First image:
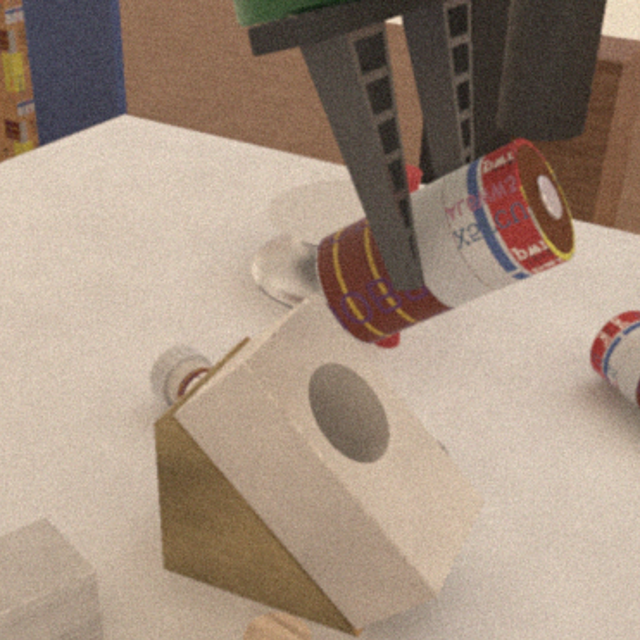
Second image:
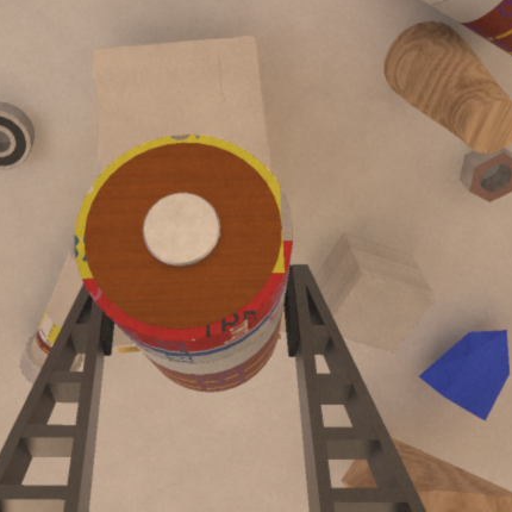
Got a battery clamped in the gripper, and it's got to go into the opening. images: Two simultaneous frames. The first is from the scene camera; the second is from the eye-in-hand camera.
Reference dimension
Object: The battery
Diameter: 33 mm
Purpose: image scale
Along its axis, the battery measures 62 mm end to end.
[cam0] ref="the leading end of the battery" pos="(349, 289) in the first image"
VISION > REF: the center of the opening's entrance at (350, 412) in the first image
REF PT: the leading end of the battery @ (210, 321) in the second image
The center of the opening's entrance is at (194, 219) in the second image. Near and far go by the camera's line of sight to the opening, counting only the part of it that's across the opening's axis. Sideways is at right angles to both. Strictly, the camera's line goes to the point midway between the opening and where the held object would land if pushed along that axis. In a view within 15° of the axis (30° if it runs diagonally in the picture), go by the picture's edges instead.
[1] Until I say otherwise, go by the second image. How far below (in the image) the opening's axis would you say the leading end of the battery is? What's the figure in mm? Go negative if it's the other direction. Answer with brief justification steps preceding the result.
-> Tip at (210, 321), opening at (194, 219)
Gap along the axis ≈ 28.7 mm
Pushed straight in, it lands at (208, 326)
Its miss has a component of 106.3 px toward the bottom of the picture
Scale that way ≈ 3.48 px/mm
Offset = 106.3 / 3.48 = 30.5 mm
Answer: +30.5

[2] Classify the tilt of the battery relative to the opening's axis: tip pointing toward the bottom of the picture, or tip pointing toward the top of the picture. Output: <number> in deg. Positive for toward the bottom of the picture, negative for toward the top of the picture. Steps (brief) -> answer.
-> Tip at (210, 321)
50 mm back along its center line: (189, 254)
If it were straight, that would be at (214, 307)
The difference has a component of 53.7 px toward the top of the picture
At about 6.11 px/mm, that's 53.7 / 6.11 = 8.8 mm
Its tail end leans asin(8.8 / 50) = 10° that way, so its tip points toward the bottom of the picture
Answer: +10

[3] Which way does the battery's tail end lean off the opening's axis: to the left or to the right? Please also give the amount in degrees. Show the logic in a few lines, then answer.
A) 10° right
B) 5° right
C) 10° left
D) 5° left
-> Tip at (210, 321)
50 mm back along its center line: (189, 254)
If it were straight, that would be at (214, 307)
The difference has a component of 25.6 px to the left
At about 6.13 px/mm, that's 25.6 / 6.13 = 4.2 mm
Its tail end leans asin(4.2 / 50) = 5° that way, so its tip points to the right
Answer: D
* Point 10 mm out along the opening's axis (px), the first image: (372, 398)
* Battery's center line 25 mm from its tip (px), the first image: (424, 255)
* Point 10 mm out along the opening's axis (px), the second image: (194, 212)
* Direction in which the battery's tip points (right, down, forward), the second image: [0.09, 0.36, 0.93]
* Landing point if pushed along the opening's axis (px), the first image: (284, 337)

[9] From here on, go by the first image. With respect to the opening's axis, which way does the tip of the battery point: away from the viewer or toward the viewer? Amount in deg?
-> Toward, 6°

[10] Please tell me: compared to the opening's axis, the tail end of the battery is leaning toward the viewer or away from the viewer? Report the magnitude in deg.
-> Away, 6°
